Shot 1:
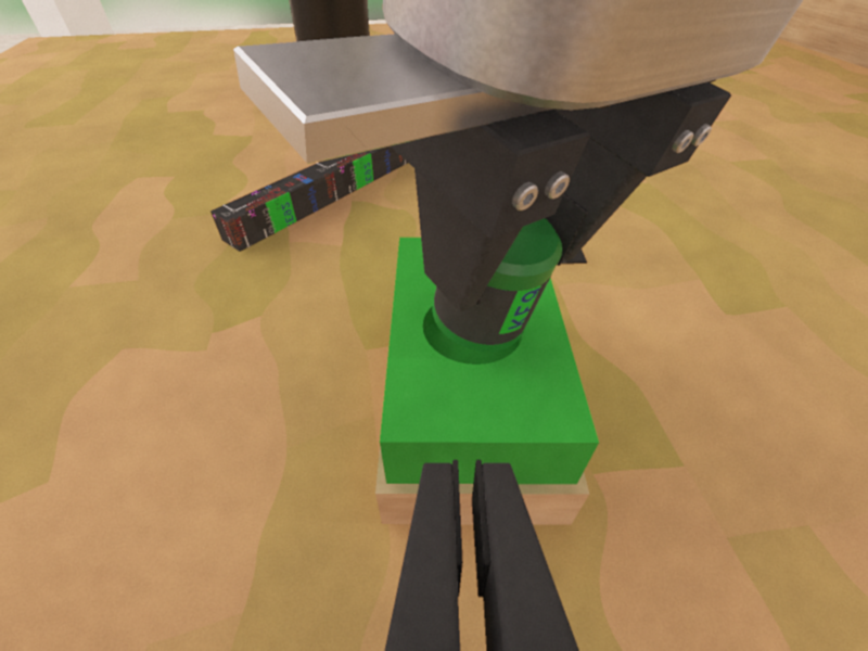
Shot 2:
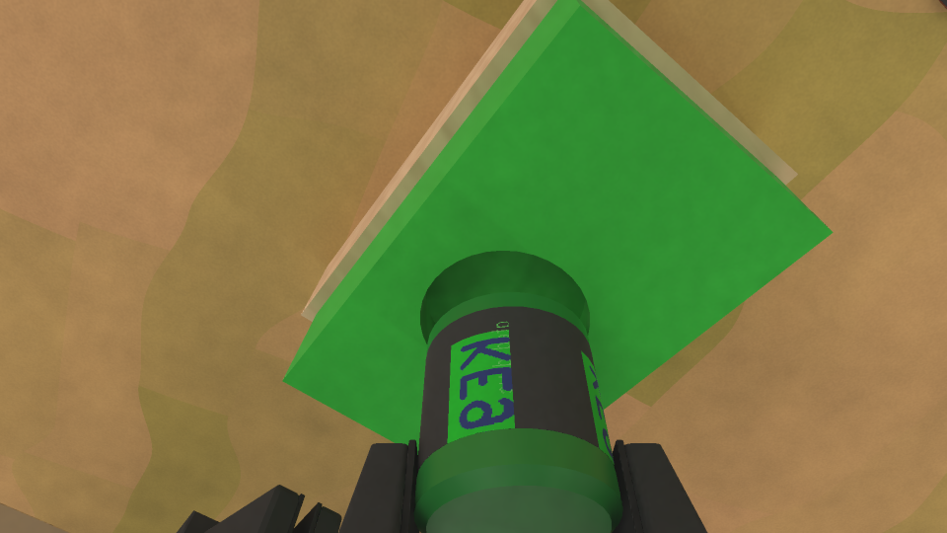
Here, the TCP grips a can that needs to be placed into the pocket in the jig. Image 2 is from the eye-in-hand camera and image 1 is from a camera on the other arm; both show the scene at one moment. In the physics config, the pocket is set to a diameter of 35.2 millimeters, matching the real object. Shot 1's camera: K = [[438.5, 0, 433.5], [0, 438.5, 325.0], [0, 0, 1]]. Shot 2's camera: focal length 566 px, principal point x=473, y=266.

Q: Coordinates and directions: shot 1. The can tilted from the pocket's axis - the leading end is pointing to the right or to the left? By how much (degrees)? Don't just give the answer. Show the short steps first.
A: Leading end at x=477, y=316
10 mm back along its center line: x=484, y=297
If it were straight, that would be at x=479, y=294
The difference has a component of 5.0 px to the right
At about 3.09 px/mm, that's 5.0 / 3.09 = 1.6 mm
Its rear end leans asin(1.6 / 10) = 9° that way, so its leading end points to the left
=> 9° left

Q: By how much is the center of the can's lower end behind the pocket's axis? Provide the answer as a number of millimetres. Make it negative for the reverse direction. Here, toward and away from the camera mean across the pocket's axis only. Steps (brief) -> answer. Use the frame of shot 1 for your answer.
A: Shot 1: leading end at x=477, y=316, pocket at x=472, y=325
Shot 2: leading end at x=507, y=342, pocket at x=504, y=324
Let g be the gap along the axis, d the offset away from shot 1's camera, and s the offset to the right in shot 1
s ≈ 1.3 mm
In shot 1 it looks 3.1 mm out along the axis: 0.7 g + 0.71 d = 3.1
In shot 2 it looks 3.7 mm out along the axis: 0.6 g - 0.56 d + 0.56 s = 3.7
Solving: g = 4.7 mm, d = -0.3 mm
=> -0.3

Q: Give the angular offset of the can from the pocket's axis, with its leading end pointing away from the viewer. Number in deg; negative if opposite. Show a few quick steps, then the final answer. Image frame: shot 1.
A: If it were straight, the can would be seen about 46° from end-on
It's seen about 43° from end-on
Its rear end leans 46 - 43 = 3° toward the viewer, so its leading end points away from the viewer
=> +3
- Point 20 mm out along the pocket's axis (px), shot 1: x=476, y=281
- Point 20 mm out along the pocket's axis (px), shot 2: x=501, y=392
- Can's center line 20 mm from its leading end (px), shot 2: x=512, y=429
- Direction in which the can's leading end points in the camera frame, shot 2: [0.00, -0.66, 0.75]
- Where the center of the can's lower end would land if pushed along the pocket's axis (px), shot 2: x=507, y=328
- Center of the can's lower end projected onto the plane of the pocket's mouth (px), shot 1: x=476, y=326
